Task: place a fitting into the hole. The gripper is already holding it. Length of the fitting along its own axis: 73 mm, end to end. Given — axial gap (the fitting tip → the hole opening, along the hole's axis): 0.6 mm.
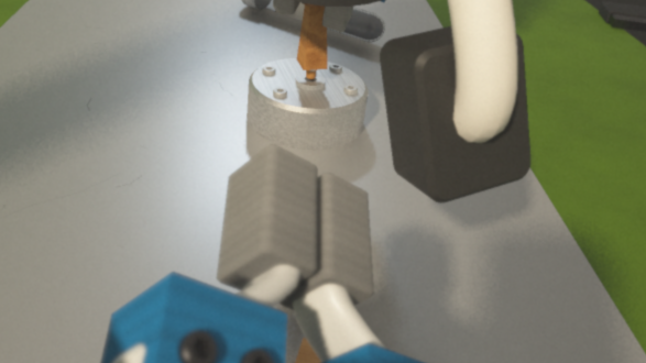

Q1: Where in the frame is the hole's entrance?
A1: (310, 79)
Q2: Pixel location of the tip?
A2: (310, 76)
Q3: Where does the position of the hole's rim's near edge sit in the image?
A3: (310, 81)
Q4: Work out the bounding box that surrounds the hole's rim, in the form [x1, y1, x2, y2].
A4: [304, 76, 316, 81]
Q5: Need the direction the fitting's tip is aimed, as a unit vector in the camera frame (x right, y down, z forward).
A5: [-0.07, 0.89, 0.46]
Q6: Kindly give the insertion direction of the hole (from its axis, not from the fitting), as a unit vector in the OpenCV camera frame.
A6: [-0.10, 0.89, 0.45]
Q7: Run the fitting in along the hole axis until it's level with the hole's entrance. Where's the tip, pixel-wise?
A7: (310, 78)
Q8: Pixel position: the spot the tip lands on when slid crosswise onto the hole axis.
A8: (310, 77)
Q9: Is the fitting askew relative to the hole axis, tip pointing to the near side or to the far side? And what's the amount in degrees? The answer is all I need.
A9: 0 degrees
